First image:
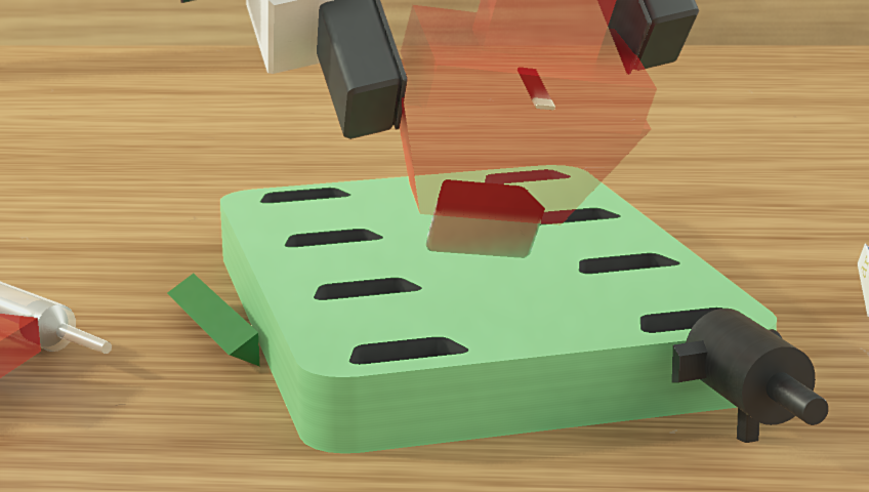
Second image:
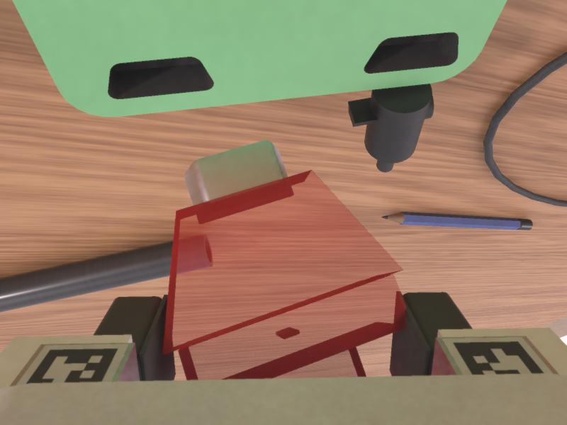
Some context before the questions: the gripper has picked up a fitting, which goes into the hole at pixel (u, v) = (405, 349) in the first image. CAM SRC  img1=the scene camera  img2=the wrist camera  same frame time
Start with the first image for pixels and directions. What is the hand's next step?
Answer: Swing the fitting's rear end 14° to the left and 16° away from the viewer, pivoting on its leading end. Shift the fitting 17 mm to the left. Then push it straight in.
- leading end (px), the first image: [473, 243]
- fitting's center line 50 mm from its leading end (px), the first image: [529, 60]
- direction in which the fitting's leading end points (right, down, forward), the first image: [-0.23, 0.81, 0.54]
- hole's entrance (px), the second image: [159, 78]
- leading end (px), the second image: [231, 155]
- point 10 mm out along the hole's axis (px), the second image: [161, 105]
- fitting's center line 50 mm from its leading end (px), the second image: [294, 344]
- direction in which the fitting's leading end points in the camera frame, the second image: [-0.32, -0.94, 0.14]
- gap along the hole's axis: 26 mm
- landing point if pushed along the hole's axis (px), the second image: [219, 80]
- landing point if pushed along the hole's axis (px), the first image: [474, 347]
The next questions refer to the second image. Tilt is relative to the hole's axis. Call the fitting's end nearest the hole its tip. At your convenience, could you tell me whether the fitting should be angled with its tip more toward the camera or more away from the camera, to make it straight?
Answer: Away
